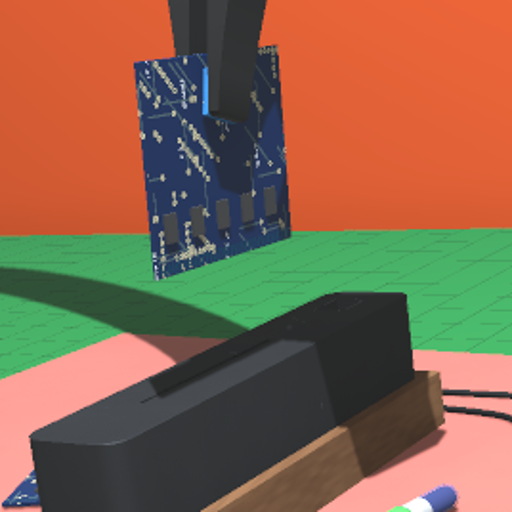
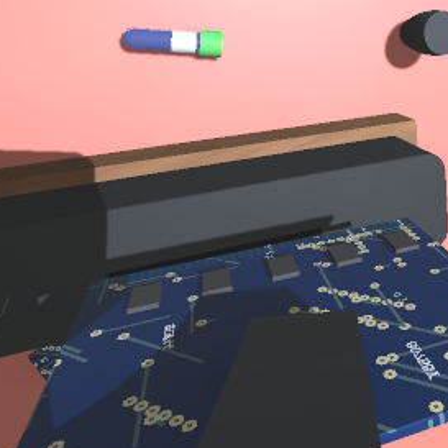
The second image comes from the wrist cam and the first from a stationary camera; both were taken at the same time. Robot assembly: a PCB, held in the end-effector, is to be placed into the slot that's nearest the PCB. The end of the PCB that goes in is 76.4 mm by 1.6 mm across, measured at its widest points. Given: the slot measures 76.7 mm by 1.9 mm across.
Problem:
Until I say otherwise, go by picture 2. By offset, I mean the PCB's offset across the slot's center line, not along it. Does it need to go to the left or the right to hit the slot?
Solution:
left
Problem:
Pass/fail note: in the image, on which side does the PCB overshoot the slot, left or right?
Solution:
Right
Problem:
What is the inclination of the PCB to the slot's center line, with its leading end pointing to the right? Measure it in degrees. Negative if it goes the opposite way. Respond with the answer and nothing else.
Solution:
2
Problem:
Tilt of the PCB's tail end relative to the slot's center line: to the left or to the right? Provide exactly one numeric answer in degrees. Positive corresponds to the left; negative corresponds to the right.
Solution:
2
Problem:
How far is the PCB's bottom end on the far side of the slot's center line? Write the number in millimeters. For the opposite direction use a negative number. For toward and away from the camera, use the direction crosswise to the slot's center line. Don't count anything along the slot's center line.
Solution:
-14.8
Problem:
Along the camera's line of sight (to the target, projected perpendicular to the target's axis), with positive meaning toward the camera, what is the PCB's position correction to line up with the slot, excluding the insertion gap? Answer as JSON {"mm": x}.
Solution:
{"mm": -14.8}
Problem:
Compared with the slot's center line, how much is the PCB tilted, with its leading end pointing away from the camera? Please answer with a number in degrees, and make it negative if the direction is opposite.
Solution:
2
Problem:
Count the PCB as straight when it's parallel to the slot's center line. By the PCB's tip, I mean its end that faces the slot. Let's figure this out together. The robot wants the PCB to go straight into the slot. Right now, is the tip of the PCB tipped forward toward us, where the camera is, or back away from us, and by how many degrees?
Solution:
Back away from us, 2 degrees.
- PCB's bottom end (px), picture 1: [227, 257]
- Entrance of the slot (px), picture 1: [208, 369]
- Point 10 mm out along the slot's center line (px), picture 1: [204, 340]
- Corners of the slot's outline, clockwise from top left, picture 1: [139, 401], [265, 340], [270, 340], [144, 401]
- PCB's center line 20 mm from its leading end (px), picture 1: [222, 195]
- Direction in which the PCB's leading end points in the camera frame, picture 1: [0.08, 0.97, 0.22]
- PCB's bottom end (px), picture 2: [264, 249]
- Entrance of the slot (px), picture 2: [238, 249]
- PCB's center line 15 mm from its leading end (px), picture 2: [273, 276]
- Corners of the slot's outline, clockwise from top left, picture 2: [110, 273], [346, 222], [347, 228], [111, 279]
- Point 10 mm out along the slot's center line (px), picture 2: [241, 262]
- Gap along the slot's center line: 38.6 mm
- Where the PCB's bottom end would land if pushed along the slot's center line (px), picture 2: [244, 199]
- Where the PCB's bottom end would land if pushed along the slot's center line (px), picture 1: [242, 373]
